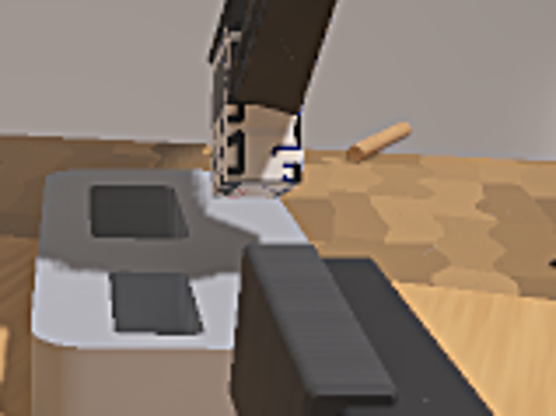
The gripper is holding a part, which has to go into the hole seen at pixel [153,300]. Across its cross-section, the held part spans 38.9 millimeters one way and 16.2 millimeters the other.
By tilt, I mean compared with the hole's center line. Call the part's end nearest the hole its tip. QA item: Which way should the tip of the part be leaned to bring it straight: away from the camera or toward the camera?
The tip should be leaned 19° away from the camera.
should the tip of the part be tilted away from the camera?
yes
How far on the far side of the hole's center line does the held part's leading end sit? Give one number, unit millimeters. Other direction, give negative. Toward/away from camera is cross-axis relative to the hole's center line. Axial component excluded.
+34
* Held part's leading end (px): (253, 190)
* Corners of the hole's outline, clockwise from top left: (108, 271), (187, 272), (206, 335), (114, 334)
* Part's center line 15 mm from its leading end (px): (254, 122)
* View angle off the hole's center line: 72°
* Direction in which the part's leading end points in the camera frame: [-0.01, 1.00, 0.01]
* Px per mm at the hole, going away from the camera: 1.6
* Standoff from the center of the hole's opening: 16 mm
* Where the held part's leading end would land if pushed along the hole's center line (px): (249, 258)
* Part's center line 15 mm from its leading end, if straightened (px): (257, 123)
